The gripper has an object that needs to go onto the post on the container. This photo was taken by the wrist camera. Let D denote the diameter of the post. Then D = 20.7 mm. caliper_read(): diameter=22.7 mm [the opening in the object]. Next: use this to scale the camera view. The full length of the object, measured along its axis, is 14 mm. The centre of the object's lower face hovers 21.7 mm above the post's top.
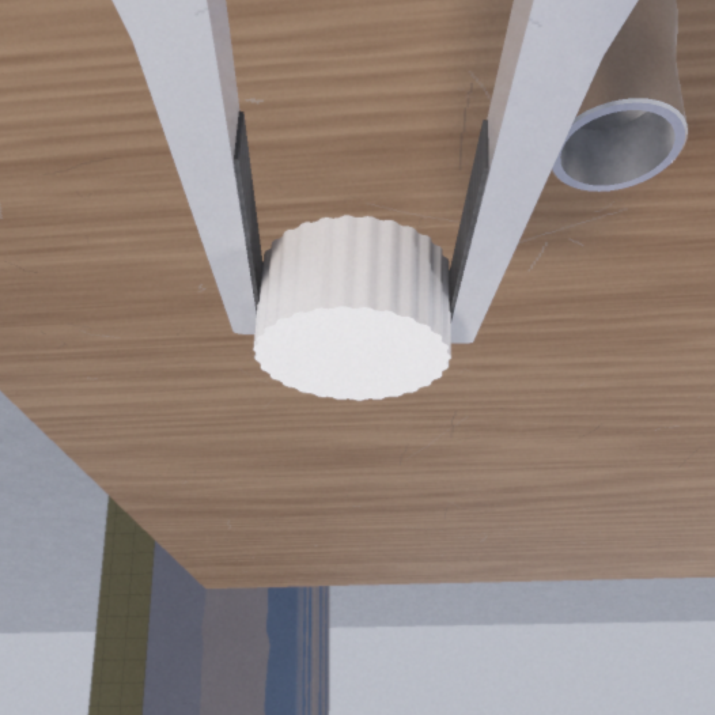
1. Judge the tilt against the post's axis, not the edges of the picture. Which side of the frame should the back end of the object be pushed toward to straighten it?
Right

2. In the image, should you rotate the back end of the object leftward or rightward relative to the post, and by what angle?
Rightward, 3°

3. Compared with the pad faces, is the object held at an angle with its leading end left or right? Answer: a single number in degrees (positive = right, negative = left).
0
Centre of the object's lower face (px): (355, 274)
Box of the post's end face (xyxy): [551, 103, 685, 190]
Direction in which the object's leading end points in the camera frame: [0.05, -0.93, 0.35]
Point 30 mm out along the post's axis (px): (639, 319)
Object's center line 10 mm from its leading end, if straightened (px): (356, 333)
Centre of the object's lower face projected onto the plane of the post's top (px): (354, 155)
